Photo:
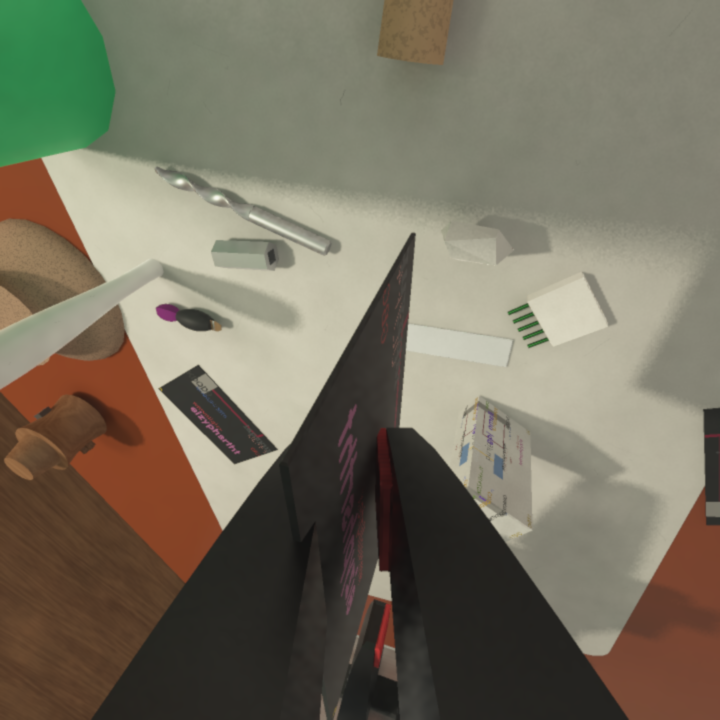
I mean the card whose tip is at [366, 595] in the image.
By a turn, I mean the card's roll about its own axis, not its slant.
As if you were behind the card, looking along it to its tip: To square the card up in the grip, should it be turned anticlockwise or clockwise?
Anticlockwise
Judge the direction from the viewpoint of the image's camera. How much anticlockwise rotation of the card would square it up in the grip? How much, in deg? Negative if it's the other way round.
17.2
